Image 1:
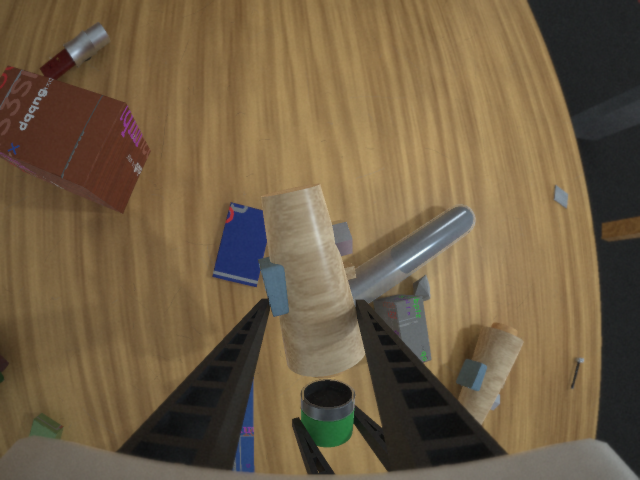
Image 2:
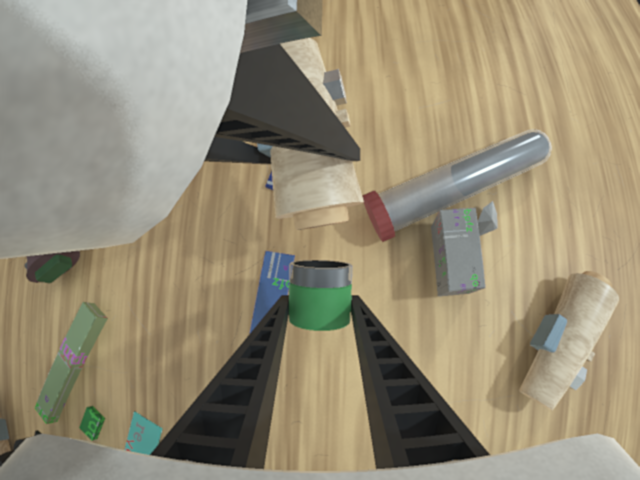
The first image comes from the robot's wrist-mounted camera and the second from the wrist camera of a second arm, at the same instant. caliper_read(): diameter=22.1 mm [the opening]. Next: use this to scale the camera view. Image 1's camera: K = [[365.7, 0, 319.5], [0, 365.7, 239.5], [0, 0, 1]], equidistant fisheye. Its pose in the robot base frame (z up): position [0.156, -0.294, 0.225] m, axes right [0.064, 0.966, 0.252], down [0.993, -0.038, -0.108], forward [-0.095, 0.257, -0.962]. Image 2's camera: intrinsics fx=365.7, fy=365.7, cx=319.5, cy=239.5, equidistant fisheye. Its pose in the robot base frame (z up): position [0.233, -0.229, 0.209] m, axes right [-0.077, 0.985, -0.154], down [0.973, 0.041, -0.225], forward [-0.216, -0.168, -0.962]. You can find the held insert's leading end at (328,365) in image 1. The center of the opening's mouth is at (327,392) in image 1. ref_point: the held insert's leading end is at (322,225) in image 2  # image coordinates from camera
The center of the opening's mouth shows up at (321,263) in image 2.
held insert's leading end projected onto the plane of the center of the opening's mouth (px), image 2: (321,263)
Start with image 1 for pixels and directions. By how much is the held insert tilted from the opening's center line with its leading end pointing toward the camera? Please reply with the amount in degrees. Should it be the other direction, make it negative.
-2
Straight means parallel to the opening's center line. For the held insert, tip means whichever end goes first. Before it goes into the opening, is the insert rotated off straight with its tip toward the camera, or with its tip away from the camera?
It's rotated with its tip away from the camera.
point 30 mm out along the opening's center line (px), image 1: (329,335)
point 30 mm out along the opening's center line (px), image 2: (323,187)
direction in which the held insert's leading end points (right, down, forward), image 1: [0.20, 0.96, 0.21]
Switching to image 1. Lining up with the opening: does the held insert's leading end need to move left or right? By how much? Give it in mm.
left, 0.1 mm
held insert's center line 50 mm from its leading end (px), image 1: (305,258)
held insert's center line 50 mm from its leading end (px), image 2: (301,106)
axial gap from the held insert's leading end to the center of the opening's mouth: 15.1 mm
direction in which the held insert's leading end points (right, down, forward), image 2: [0.17, 0.99, 0.01]
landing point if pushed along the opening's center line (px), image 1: (328,393)
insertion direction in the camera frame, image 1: [-0.01, 0.98, 0.19]
